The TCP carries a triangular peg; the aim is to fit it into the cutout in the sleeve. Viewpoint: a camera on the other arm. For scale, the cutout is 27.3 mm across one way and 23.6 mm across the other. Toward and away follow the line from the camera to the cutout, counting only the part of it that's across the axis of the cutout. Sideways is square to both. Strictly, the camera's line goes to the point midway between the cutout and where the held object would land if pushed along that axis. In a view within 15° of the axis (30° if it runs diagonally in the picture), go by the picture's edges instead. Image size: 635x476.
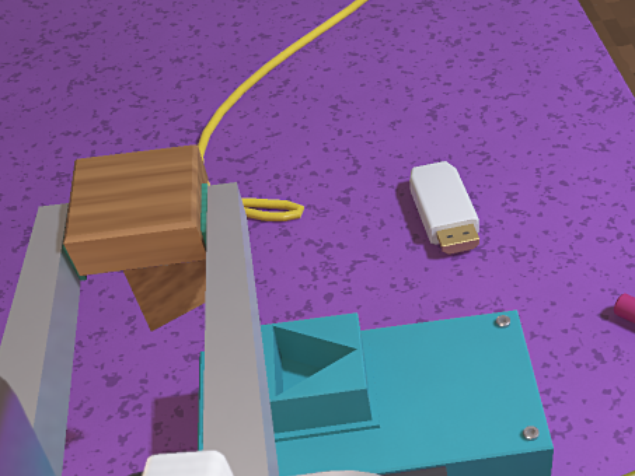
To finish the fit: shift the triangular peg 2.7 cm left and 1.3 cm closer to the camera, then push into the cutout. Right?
Not yet. That move goes the wrong way. Move the triangular peg 2.7 cm right and 1.3 cm closer to the camera. Then slide it straight in.
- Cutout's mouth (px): x=302, y=356
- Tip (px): x=178, y=301
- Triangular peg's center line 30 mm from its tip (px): x=140, y=210
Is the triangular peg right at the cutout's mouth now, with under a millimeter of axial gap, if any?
No
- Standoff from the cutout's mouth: 1.9 cm
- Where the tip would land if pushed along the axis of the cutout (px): x=197, y=351
